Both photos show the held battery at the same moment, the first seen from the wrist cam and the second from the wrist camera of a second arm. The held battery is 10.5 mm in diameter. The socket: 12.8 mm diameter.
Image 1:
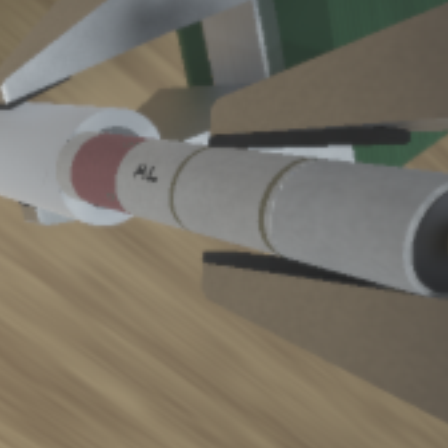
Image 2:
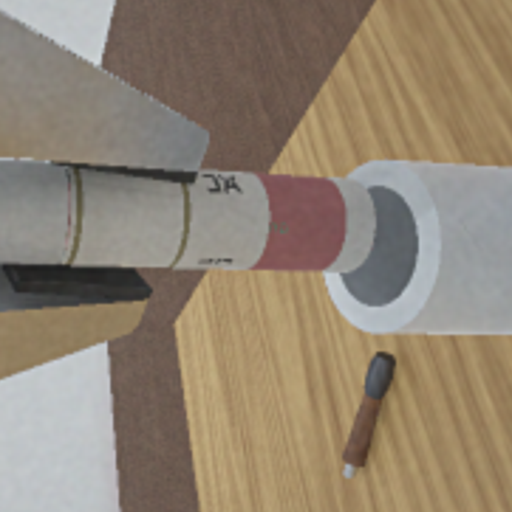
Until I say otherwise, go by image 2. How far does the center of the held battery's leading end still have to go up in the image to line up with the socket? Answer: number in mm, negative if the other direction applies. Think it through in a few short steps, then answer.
Tip at (346, 225), socket at (373, 246)
Gap along the axis ≈ 0.2 mm
Pushed straight in, it lands at (348, 225)
Its miss has a component of 19.6 px up in the image
Scale that way ≈ 9.23 px/mm
Offset = 19.6 / 9.23 = 2.1 mm
Final answer: -2.1
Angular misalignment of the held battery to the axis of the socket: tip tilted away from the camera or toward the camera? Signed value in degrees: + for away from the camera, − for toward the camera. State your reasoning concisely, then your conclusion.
If it were straight, the held battery would be seen about 55° from end-on
It's seen about 55° from end-on
Its tail end leans 55 - 55 = 0°
Final answer: 0
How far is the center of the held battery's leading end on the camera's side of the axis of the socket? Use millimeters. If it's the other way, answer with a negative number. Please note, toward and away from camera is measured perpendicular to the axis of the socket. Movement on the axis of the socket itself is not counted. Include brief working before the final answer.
Image 2: tip at (346, 225), socket at (373, 246)
Image 1: tip at (84, 165), socket at (111, 167)
Let g be the gap along the axis, d the offset away from image 2's camera, and s the offset downward in image 2
s ≈ -2.1 mm
In image 2 it looks 2.7 mm out along the axis: 0.8 g + 0.6 d + 0.01 s = 2.7
In image 1 it looks -3.5 mm out along the axis: 0.66 g - 0.64 d + 0.39 s = -3.5
Solving: g = 0.1 mm, d = 4.3 mm
Final answer: -4.3
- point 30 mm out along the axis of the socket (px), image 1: (323, 208)
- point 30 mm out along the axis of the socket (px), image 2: (95, 236)
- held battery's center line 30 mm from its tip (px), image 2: (84, 214)
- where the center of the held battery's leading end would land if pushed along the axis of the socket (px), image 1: (84, 165)
